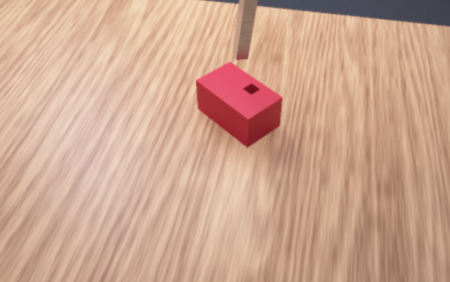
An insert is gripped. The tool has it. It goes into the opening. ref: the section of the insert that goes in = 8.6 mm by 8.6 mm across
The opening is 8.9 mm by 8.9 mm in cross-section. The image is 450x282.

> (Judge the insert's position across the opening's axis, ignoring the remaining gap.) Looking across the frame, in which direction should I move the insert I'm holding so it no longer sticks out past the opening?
To the right.
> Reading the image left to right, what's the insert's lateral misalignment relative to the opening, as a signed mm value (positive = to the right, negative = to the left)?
-8.3 mm
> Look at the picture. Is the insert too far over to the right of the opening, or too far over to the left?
left
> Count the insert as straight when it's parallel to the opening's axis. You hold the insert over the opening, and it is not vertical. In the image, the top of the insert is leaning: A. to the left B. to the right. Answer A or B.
B
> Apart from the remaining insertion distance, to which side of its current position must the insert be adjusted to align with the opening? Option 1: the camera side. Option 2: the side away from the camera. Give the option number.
1
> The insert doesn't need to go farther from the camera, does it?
No, it doesn't.
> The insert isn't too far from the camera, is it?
Yes, it is.
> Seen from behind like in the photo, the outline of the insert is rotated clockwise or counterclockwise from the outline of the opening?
clockwise
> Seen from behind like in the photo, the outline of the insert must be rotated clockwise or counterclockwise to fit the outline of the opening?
counterclockwise
